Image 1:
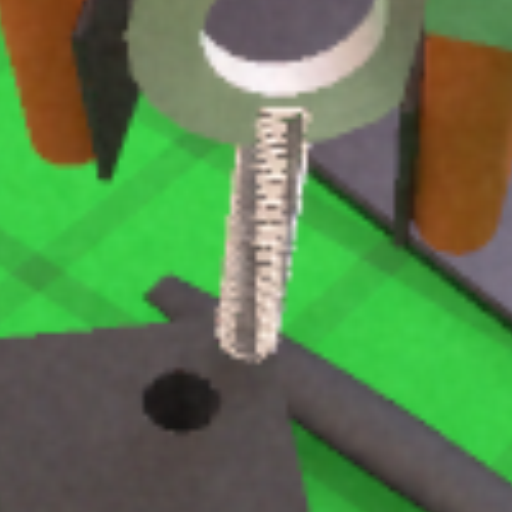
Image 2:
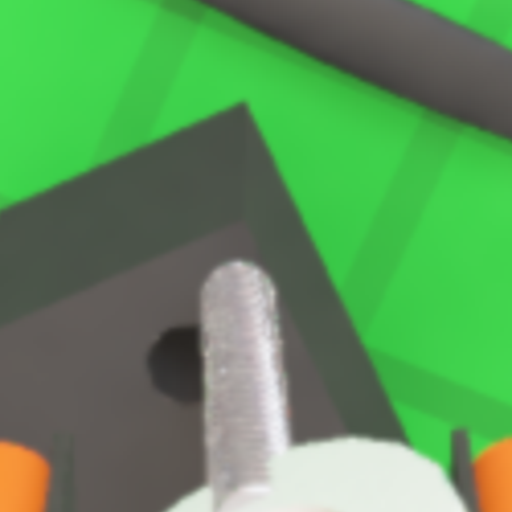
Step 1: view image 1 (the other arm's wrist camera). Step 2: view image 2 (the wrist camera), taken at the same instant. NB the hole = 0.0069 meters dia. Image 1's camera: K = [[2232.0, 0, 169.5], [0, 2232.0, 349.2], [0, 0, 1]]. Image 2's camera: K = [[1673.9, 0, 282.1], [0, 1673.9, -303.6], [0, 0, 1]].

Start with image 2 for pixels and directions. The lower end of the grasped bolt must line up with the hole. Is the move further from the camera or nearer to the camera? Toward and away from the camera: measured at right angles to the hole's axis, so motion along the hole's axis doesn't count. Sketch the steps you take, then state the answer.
Image 2: tip at [237, 294], hole at [188, 365]
Image 1: tip at [246, 338], hole at [181, 400]
Let g be the gap along the axis, d the offset away from image 2's camera, and s the offset to the right in image 2
s ≈ 3.7 mm
In image 2 it looks -5.6 mm out along the axis: 0.48 g + 0.88 d - 0.02 s = -5.6
In image 1 it looks 6.0 mm out along the axis: 0.63 g - 0.74 d - 0.24 s = 6.0
Solving: g = 2.2 mm, d = -7.5 mm
=> further
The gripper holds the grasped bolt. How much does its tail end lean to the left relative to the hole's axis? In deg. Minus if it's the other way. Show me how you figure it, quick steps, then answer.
Tip at [237, 294]
20 mm back along its center line: [247, 431]
If it were straight, that would be at [234, 431]
The difference has a component of 13.4 px to the right
At about 14.4 px/mm, that's 13.4 / 14.4 = 0.9 mm
Its tail end leans asin(0.9 / 20) = 3° that way, so its tip points to the left
=> -3
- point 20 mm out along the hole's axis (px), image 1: [185, 251]
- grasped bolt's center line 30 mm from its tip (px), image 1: [278, 103]
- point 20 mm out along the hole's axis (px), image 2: [177, 511]
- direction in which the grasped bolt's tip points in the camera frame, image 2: [-0.06, -0.12, 0.99]
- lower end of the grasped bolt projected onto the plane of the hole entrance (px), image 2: [238, 282]
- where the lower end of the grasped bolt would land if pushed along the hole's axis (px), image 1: [245, 353]
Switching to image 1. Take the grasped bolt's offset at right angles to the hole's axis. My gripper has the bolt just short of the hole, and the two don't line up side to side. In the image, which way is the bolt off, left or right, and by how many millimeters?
Right, 5.7 mm
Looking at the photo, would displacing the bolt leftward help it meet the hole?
Yes
